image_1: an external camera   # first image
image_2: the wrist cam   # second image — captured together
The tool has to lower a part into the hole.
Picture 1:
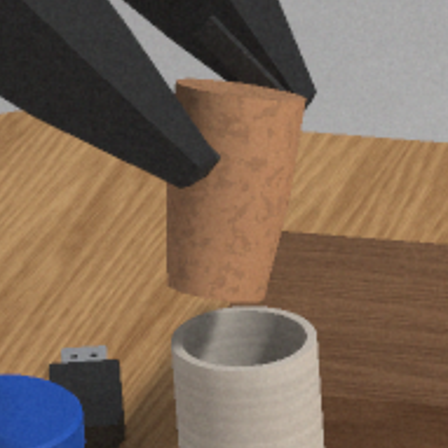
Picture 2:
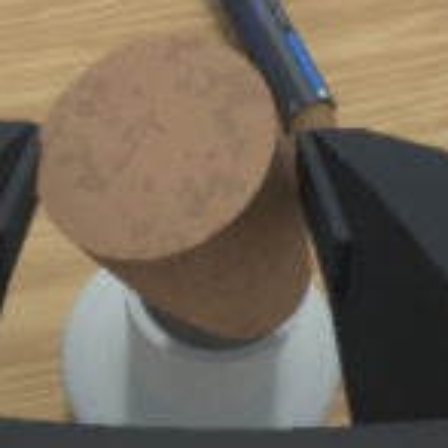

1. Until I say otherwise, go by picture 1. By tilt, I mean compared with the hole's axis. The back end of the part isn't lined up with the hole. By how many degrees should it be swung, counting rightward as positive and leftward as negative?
-11°
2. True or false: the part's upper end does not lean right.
false
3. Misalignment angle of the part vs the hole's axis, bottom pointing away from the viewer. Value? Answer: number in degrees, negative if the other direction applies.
-15
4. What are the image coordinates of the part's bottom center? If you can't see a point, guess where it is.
x=215, y=291
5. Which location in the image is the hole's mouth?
x=243, y=338
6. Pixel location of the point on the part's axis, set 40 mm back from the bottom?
x=238, y=102
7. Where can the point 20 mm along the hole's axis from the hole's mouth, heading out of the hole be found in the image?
x=237, y=250
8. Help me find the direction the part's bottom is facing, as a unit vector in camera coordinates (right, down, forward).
[-0.13, 0.99, -0.05]
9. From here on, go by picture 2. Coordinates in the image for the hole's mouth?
x=217, y=274
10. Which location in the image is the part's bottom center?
x=244, y=274
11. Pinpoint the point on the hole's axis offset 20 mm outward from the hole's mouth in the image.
x=225, y=227
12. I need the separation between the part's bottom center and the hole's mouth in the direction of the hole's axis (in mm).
11 mm
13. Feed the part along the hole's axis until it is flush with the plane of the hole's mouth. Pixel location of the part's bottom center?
x=238, y=297
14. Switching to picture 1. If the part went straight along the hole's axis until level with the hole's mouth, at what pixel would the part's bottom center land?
x=219, y=340
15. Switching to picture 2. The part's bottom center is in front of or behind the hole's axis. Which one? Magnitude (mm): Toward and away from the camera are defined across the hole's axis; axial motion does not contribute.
in front, 3 mm
